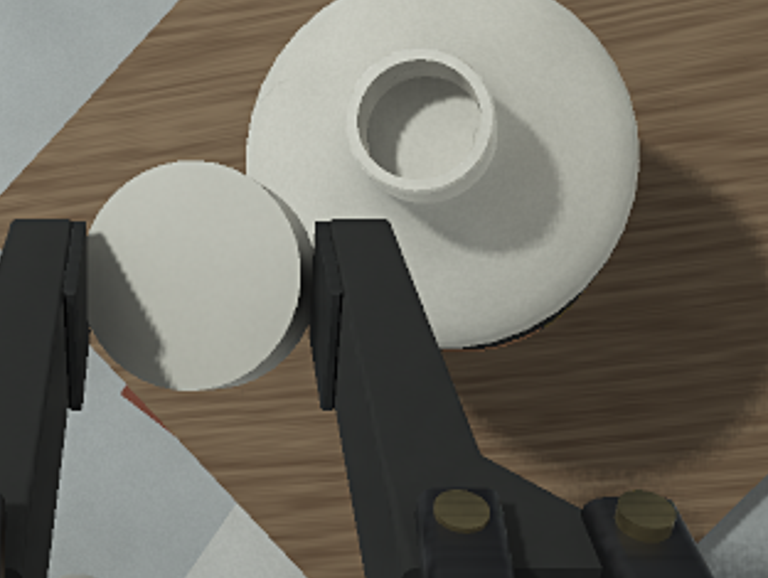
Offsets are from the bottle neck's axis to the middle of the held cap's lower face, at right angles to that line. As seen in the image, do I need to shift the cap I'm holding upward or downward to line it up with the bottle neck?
upward

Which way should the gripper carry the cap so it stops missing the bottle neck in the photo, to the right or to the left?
It should carry it to the right.

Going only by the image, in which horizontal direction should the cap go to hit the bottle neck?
Rightward
